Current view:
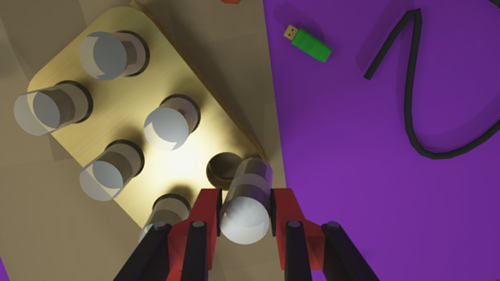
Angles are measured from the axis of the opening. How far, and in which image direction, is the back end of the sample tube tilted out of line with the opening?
6° to the left
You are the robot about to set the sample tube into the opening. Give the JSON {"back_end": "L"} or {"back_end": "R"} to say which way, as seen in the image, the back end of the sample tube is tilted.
{"back_end": "L"}
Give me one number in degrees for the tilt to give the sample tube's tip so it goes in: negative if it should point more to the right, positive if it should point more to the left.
+6°
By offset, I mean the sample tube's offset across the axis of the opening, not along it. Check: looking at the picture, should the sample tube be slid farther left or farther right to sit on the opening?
Farther left
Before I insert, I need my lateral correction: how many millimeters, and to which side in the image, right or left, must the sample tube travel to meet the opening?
18.2 mm, left
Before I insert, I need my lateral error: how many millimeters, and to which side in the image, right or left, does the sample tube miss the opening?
18.2 mm, right
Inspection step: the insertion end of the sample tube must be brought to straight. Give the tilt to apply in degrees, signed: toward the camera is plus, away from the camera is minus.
2°
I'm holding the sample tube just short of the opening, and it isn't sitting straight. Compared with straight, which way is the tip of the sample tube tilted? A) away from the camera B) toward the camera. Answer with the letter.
A
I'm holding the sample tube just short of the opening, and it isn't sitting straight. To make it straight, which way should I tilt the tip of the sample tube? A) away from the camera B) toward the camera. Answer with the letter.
B
